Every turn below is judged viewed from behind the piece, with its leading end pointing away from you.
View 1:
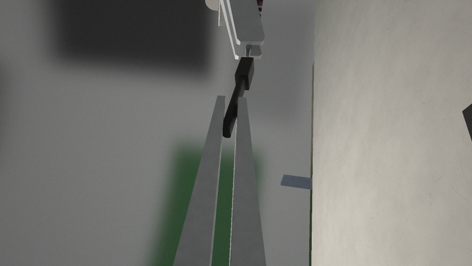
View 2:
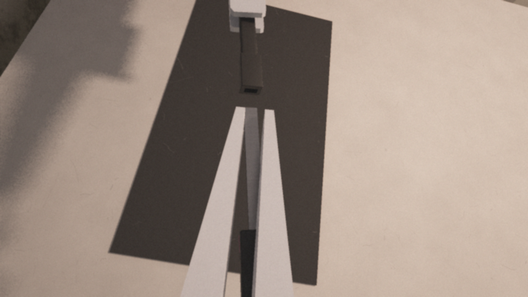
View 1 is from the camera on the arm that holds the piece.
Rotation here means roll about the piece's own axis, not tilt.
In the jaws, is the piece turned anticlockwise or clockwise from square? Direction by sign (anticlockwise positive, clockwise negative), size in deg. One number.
9
